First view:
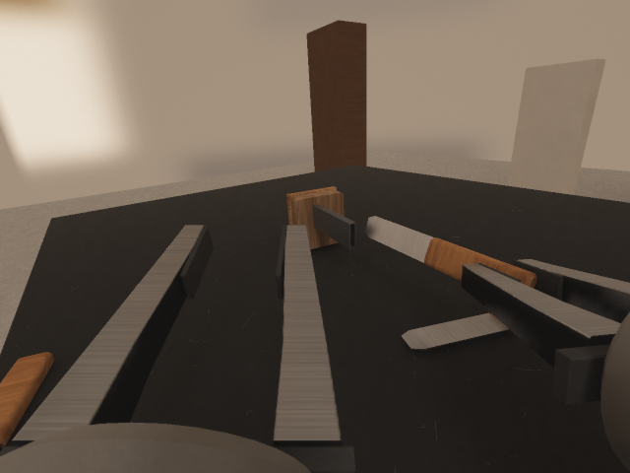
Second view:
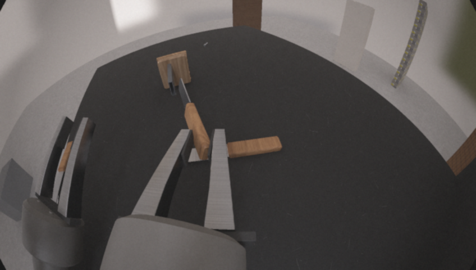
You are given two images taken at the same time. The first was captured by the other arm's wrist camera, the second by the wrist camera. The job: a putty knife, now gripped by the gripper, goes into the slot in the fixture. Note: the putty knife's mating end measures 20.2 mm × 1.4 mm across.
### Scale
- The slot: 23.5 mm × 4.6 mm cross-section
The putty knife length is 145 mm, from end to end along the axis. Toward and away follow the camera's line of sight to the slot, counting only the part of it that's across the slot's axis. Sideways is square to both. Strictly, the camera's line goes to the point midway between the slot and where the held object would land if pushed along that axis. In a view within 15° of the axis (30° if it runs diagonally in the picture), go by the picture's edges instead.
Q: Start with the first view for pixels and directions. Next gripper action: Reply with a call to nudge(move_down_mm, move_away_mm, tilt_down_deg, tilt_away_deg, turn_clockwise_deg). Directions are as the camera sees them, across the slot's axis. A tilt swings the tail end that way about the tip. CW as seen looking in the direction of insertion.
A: nudge(15.8, -6.2, 2, -3, -20)
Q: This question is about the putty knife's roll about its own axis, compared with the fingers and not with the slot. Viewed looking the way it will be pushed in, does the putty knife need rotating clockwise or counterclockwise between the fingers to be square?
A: counterclockwise
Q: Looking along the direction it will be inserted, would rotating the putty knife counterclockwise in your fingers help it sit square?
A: Yes
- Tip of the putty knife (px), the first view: (367, 224)
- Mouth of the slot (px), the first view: (352, 236)
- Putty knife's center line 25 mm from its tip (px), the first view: (385, 232)
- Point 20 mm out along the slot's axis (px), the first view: (364, 243)
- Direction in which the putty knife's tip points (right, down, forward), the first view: [-0.49, -0.29, 0.82]
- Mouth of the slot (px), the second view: (172, 88)
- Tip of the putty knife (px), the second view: (179, 82)
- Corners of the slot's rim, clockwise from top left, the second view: (168, 82), (171, 82), (175, 94), (172, 95)
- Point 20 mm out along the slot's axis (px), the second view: (172, 95)
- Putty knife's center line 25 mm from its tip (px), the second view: (182, 89)
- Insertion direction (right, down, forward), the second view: [-0.36, -0.70, 0.62]
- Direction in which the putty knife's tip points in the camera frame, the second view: [-0.42, -0.68, 0.60]
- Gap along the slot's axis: 3 mm
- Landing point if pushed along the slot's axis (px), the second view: (179, 81)
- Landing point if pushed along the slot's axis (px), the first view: (365, 223)
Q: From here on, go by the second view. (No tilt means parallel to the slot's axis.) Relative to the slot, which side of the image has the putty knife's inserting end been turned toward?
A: Left
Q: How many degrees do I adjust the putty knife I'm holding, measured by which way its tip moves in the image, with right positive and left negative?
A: 3.8°
